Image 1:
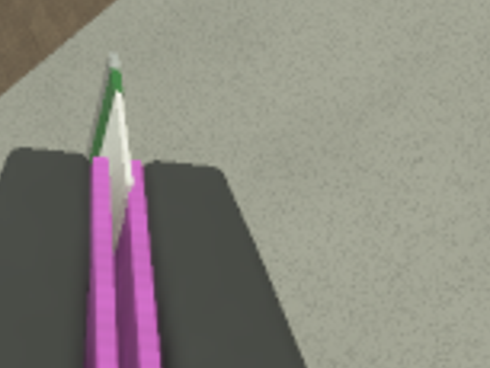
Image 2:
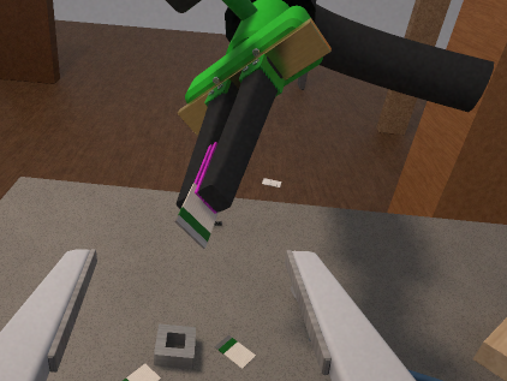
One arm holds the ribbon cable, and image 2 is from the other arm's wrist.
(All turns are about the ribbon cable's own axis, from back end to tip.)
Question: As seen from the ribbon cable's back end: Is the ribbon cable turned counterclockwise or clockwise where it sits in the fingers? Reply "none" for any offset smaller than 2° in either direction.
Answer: clockwise
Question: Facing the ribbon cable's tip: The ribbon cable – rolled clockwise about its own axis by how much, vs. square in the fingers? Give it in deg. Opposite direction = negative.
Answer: -5.0
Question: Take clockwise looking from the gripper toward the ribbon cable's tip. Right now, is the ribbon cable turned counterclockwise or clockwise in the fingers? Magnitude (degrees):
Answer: clockwise, 5.0°
